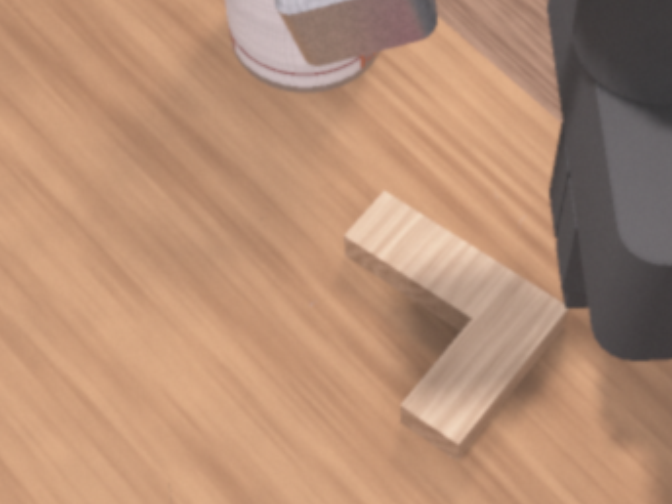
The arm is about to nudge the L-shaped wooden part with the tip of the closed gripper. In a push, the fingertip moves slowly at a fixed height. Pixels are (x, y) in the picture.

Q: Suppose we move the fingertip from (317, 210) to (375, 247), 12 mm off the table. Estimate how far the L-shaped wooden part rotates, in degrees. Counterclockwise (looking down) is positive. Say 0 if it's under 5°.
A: 0
